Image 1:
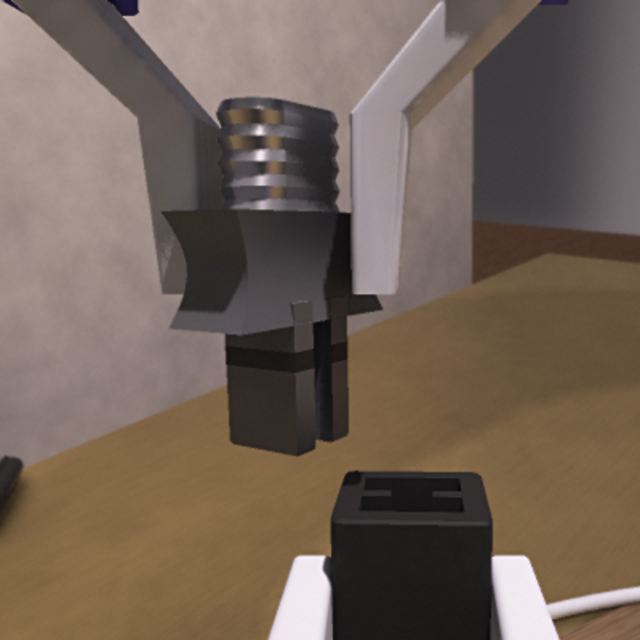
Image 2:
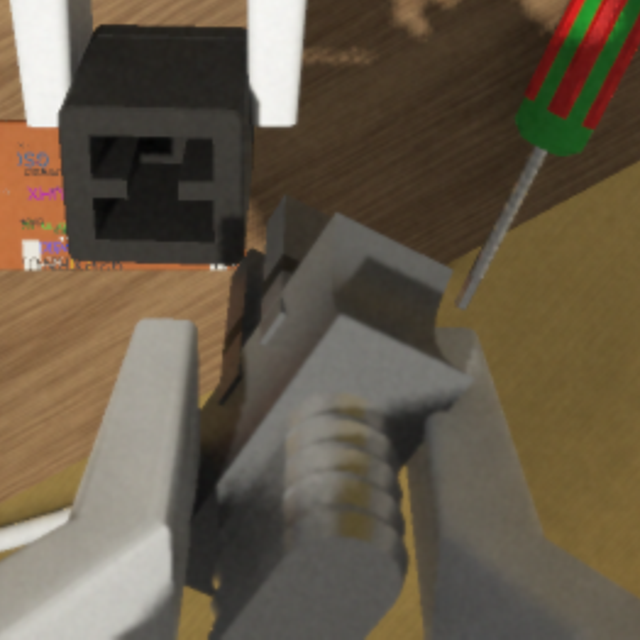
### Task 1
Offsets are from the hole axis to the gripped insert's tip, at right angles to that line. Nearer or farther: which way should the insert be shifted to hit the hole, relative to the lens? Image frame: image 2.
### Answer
Nearer
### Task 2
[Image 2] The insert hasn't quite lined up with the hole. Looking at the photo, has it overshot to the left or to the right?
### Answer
It has overshot to the right.
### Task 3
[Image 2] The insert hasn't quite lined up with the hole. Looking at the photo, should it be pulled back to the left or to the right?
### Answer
It should be pulled back to the left.
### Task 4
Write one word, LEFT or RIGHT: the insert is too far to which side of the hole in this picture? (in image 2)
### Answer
RIGHT
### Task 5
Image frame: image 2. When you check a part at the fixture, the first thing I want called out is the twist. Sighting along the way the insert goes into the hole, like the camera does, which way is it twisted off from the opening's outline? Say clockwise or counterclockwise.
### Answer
clockwise
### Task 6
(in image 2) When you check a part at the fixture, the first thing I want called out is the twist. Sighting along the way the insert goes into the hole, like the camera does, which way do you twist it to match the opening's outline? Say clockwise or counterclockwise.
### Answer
counterclockwise
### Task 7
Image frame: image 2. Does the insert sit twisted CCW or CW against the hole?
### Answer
It sits twisted 28.5° CW.
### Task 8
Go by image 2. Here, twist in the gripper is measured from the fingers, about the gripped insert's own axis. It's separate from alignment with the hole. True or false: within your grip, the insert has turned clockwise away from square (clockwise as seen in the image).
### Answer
True
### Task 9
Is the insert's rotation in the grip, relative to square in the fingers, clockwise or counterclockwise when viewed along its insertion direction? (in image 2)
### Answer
Clockwise
